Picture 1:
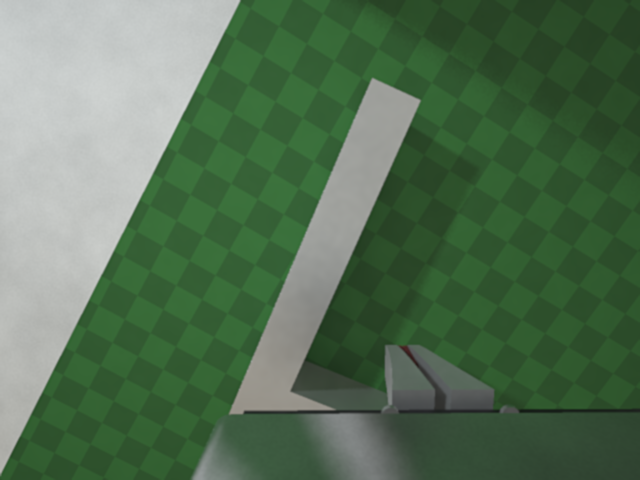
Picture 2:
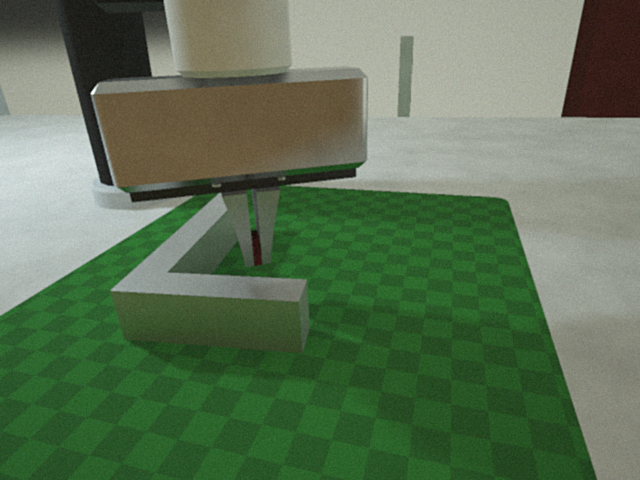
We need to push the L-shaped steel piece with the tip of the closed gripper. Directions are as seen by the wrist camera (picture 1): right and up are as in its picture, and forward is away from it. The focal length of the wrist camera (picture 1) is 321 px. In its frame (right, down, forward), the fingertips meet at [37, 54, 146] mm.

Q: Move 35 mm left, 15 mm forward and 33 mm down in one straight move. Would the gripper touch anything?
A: Yes.

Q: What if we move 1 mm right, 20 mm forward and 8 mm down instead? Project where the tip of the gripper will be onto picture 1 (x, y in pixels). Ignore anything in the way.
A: [393, 360]

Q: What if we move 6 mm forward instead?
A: [398, 354]

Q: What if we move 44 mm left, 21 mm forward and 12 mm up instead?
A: [306, 321]

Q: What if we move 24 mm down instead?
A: [401, 411]

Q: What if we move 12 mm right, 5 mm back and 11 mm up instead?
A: [431, 337]
